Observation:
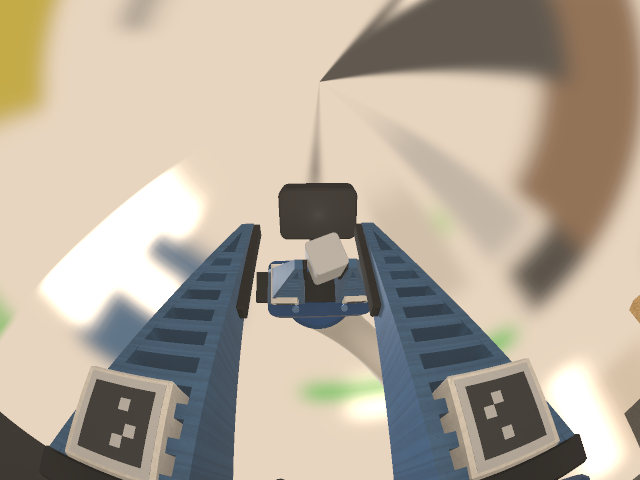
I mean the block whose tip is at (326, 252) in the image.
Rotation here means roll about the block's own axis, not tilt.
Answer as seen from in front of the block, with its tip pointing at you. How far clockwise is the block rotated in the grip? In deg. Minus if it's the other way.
-20
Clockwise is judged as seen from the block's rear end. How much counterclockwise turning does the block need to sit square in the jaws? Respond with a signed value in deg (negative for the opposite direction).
20
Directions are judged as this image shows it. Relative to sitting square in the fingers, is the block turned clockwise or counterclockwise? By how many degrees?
20° counterclockwise
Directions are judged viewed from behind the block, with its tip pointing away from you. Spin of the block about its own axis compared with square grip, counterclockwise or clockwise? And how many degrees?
20° clockwise
